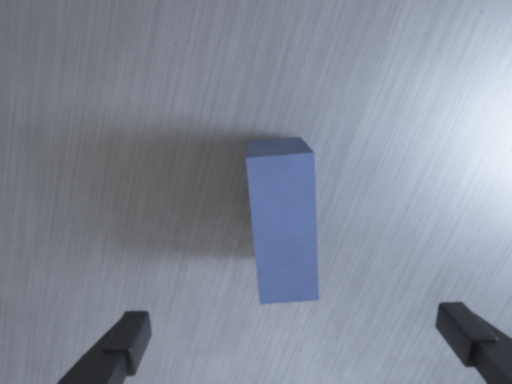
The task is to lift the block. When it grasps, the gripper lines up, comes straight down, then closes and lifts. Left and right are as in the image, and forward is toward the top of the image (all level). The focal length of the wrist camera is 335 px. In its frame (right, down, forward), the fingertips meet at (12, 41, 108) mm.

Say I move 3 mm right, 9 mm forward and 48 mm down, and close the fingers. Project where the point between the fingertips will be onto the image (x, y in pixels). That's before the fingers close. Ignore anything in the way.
(288, 231)

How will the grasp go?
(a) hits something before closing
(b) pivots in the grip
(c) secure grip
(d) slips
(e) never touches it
e

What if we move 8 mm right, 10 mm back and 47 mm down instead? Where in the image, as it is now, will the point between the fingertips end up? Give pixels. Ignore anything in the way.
(297, 270)

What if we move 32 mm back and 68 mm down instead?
(277, 285)
